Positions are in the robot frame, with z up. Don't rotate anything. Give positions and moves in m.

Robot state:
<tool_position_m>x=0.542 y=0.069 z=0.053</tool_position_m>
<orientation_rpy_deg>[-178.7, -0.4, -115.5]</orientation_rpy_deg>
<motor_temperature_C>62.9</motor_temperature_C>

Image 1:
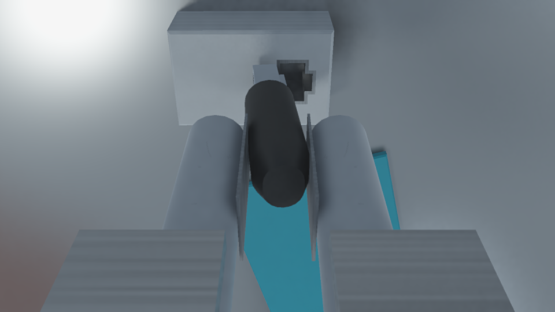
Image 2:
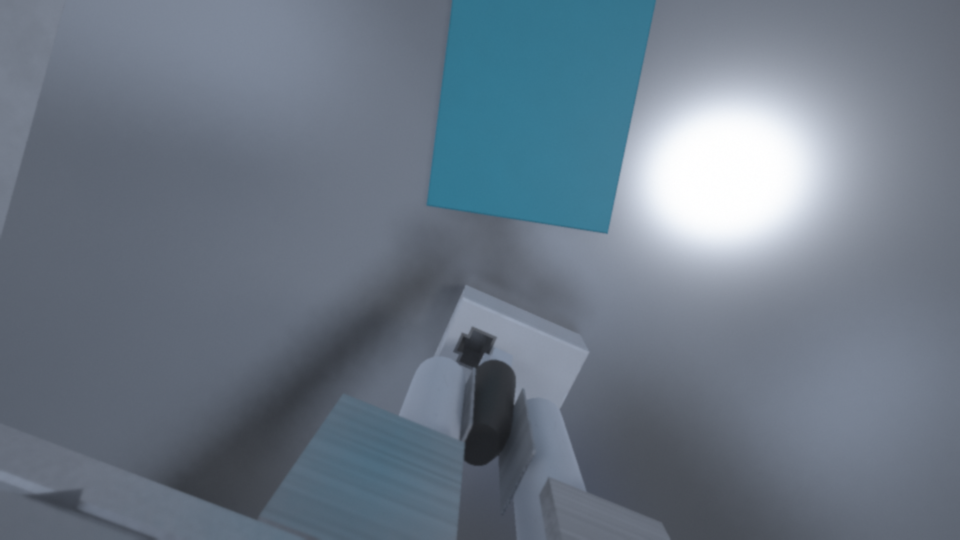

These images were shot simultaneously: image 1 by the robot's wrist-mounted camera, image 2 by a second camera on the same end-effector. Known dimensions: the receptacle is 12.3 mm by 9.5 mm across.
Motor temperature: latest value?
62.9 C

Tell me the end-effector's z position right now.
0.053 m

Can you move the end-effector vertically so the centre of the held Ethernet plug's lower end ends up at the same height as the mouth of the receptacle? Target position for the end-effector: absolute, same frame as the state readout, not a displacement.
x=0.542 y=0.069 z=0.050

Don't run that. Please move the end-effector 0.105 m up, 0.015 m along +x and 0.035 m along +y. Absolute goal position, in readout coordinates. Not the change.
x=0.557 y=0.104 z=0.158
